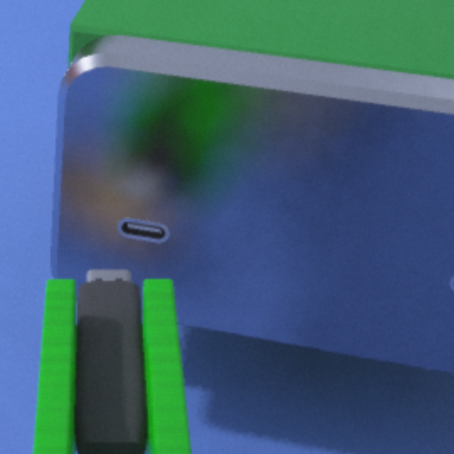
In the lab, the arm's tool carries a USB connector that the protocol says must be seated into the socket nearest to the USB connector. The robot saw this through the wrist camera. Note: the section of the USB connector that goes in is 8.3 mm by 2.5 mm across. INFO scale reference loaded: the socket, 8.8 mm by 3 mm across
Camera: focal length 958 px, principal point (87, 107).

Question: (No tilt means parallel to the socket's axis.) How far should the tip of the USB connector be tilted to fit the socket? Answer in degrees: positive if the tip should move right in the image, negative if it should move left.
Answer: +11°

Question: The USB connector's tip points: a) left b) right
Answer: a

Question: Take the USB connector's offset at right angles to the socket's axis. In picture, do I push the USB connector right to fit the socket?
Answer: Yes

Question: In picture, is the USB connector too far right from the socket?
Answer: No

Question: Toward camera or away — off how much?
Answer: 2.0 mm away from the camera.

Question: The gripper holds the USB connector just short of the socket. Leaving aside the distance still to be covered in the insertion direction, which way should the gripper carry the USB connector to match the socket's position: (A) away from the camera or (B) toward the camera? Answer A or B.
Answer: B

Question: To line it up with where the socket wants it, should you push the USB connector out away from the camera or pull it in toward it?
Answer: Pull in
